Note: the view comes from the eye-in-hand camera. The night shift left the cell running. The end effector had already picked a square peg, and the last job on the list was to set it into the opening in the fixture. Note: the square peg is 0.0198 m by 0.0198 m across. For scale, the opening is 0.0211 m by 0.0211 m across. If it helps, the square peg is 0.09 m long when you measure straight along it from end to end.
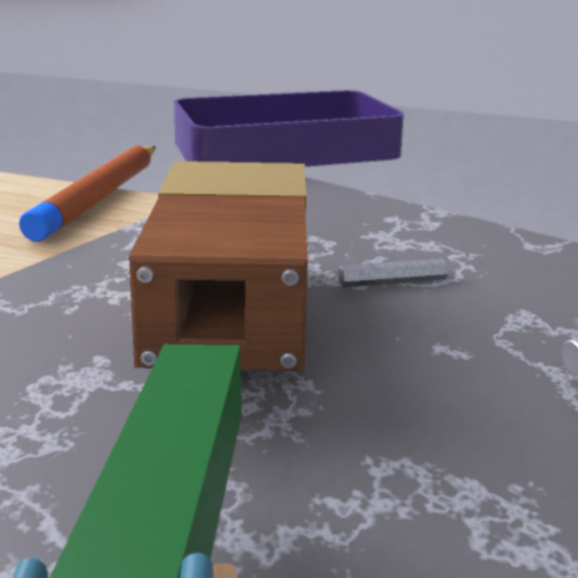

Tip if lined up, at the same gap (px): x=194, y=390
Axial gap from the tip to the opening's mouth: 41.1 mm

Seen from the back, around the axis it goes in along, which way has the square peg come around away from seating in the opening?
Counterclockwise

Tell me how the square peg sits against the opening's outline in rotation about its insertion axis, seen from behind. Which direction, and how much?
Counterclockwise, 2 degrees
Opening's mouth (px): x=211, y=311
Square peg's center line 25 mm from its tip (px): x=183, y=438
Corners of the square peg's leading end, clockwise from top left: x=163, y=344, x=239, y=345, x=242, y=414, x=167, y=413
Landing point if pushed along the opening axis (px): x=218, y=302

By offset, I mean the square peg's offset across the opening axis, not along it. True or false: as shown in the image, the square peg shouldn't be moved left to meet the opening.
False

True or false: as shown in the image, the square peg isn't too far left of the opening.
True
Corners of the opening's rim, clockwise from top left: x=177, y=281, x=244, y=282, x=244, y=341, x=179, y=340

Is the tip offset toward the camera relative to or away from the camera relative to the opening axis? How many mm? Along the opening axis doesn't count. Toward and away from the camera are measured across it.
3.8 mm toward

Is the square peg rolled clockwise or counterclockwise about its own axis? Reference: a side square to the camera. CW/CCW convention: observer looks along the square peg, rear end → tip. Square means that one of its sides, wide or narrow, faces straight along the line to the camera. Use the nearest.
Counterclockwise

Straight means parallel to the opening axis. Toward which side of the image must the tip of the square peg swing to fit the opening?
Left

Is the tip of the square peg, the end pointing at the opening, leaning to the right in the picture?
Yes
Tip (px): x=203, y=379

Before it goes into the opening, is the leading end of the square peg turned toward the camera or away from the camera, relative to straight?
away

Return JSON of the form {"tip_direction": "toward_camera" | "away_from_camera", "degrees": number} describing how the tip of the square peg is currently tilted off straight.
{"tip_direction": "away_from_camera", "degrees": 4}
